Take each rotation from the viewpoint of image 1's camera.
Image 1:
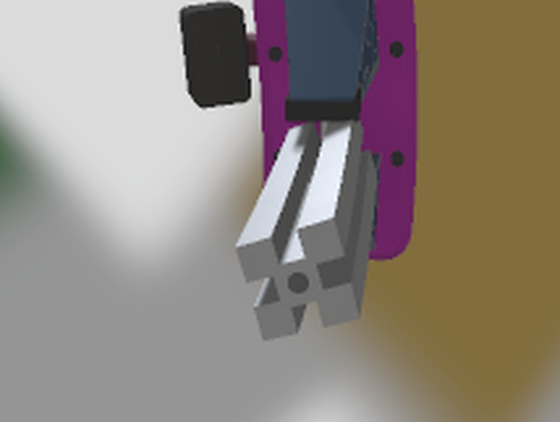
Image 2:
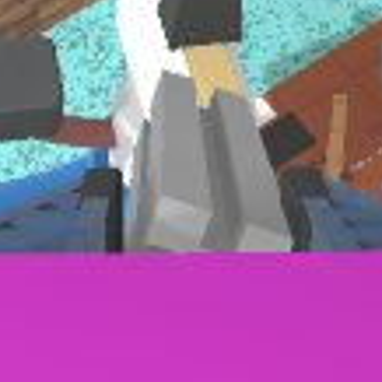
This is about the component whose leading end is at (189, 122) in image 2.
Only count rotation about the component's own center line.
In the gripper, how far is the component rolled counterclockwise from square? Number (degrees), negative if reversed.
19.8

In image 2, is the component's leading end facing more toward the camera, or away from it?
away

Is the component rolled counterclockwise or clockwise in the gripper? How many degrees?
19.8° counterclockwise
